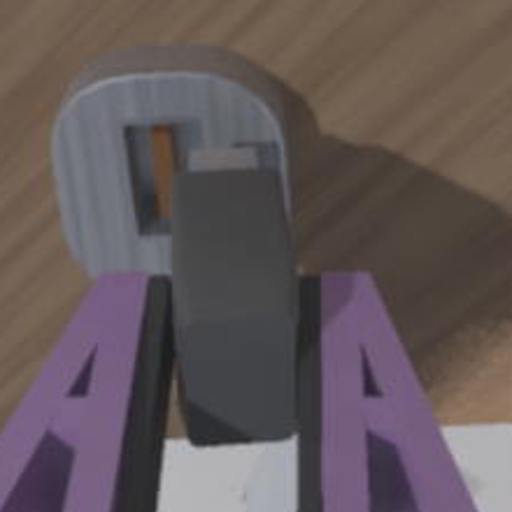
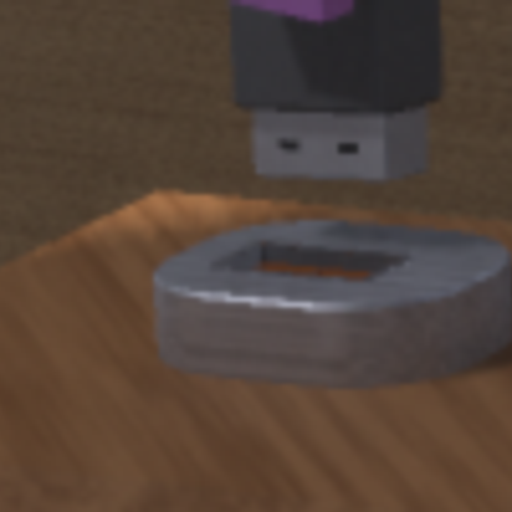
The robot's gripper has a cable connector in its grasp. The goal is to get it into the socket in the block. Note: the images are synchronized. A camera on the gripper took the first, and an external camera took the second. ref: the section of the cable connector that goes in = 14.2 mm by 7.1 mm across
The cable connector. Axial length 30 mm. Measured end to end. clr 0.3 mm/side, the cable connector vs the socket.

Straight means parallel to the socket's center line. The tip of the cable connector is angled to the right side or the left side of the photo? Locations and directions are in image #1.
It is angled to the left side.

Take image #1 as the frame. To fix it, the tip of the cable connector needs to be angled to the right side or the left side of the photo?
It needs to be angled to the right side.

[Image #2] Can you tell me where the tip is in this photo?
(341, 173)

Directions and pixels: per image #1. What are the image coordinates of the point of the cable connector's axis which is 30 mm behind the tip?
(240, 380)

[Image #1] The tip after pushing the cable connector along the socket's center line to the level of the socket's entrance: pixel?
(227, 174)

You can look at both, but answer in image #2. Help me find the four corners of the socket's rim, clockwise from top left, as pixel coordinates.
(217, 266), (261, 244), (404, 257), (362, 279)

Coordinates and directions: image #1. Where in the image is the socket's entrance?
(164, 180)

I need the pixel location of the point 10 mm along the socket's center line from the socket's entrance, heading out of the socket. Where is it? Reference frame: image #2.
(303, 150)

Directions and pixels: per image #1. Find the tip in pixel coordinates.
(223, 204)

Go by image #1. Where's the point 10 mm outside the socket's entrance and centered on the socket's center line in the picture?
(155, 231)

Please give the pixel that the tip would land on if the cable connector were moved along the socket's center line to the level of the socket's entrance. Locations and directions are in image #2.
(346, 241)

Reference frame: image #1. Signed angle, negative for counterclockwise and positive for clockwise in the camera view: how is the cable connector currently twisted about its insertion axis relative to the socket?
4°

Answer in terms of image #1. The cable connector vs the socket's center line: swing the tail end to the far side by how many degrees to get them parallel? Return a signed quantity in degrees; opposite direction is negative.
4

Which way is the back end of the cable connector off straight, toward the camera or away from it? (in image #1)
Toward the camera, by 4°.

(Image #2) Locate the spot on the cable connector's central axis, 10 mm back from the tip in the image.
(337, 60)

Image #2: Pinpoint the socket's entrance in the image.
(310, 261)
